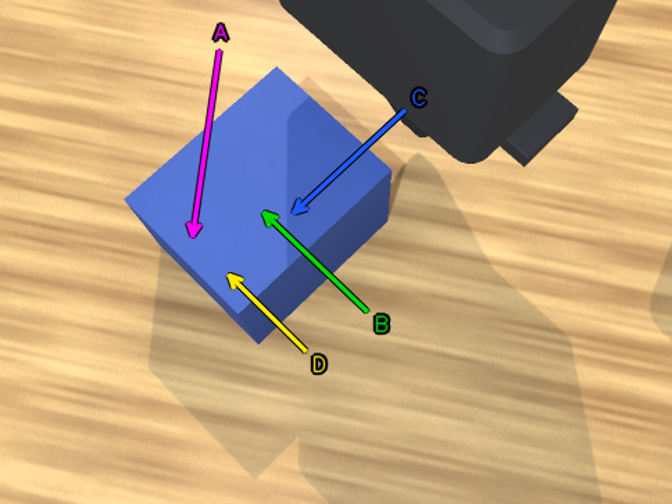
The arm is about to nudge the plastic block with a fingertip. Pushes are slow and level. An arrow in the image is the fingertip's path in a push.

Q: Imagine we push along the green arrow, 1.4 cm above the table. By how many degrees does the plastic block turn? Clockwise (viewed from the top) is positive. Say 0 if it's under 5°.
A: 0
